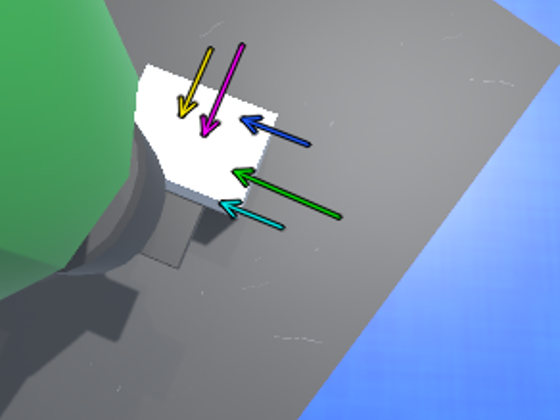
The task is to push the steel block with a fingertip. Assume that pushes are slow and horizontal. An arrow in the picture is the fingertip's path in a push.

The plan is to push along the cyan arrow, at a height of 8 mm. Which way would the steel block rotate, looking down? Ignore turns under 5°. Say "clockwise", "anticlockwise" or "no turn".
clockwise
